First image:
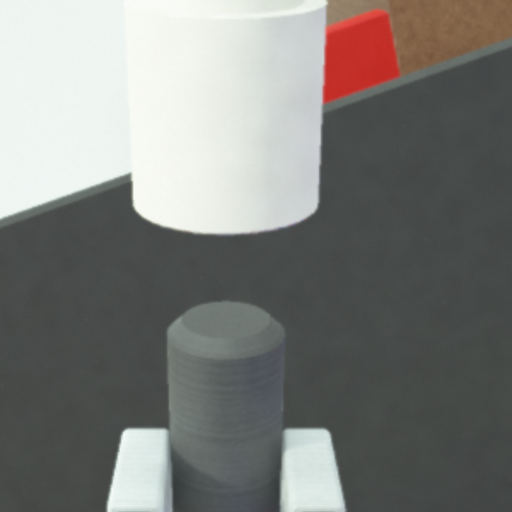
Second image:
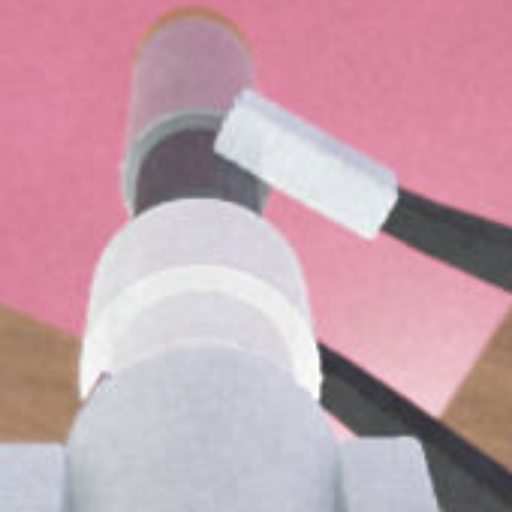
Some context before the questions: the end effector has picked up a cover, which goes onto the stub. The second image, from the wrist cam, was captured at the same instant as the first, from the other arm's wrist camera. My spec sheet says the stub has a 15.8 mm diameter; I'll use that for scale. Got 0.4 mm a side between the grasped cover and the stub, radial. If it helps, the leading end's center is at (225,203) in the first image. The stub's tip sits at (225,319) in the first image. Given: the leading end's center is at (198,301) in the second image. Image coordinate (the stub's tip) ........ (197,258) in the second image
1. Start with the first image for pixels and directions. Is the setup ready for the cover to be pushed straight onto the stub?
Yes. It's lined up and straight, so push it straight on.
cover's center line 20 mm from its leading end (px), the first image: (225,36)
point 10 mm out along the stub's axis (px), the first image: (225,248)
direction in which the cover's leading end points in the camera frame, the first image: [0.00, 0.87, 0.50]
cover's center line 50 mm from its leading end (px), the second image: (203,490)
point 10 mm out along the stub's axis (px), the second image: (198,284)
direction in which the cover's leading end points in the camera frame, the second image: [-0.02, -0.40, 0.92]
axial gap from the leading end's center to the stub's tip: 0.0159 m
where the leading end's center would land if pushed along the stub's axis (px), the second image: (198,258)
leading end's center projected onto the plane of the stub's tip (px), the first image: (226,319)
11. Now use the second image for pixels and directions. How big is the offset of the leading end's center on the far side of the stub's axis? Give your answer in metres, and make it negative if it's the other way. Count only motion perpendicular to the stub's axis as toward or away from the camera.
0.0000
